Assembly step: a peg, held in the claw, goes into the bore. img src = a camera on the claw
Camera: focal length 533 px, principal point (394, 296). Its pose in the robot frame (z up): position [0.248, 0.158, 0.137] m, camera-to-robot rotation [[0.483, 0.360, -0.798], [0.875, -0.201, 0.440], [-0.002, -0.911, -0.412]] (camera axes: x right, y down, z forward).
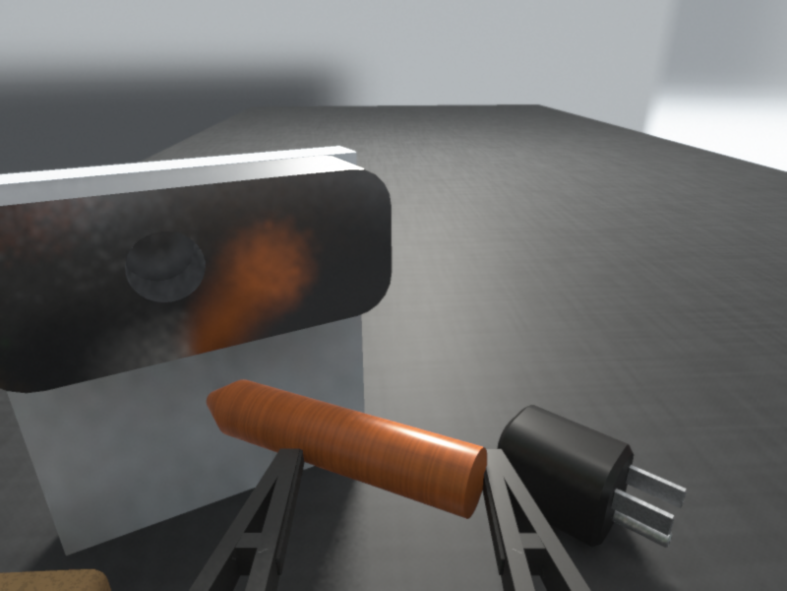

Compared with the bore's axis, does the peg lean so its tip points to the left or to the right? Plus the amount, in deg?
33.7° left
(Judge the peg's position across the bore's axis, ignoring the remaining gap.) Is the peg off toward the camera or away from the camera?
away from the camera
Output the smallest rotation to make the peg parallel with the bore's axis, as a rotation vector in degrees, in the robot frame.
[0, 2, -34]
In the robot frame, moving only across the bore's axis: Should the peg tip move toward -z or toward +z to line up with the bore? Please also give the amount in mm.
32 mm +z
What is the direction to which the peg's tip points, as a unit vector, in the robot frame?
[-0.83, -0.56, -0.04]
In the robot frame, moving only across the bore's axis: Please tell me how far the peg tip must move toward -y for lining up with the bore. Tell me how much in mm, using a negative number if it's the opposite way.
+4
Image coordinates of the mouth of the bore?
(166, 267)
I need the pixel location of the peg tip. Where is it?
(212, 399)
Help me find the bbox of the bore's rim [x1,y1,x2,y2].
[125, 231, 205, 302]
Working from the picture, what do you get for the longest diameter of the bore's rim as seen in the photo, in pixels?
80
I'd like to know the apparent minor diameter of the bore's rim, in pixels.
70
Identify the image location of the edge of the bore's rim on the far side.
(179, 299)
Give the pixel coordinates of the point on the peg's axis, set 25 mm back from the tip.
(295, 425)
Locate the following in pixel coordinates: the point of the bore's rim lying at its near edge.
(152, 233)
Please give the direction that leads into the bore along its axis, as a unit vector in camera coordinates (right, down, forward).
[-0.48, -0.36, 0.80]
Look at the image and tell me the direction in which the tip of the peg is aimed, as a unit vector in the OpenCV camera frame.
[-0.89, -0.15, 0.43]
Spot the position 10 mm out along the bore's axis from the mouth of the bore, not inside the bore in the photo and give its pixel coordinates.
(173, 282)
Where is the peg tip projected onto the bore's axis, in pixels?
(172, 281)
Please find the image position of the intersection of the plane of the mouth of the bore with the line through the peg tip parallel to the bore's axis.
(204, 380)
